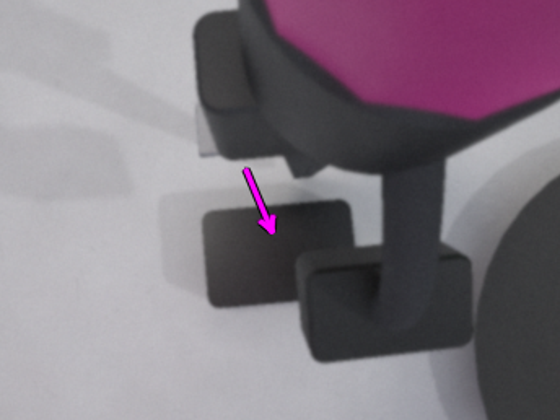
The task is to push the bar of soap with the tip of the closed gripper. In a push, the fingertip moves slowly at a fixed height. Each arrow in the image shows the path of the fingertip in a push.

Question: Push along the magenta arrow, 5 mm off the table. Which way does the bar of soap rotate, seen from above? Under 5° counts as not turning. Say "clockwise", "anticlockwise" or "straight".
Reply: straight
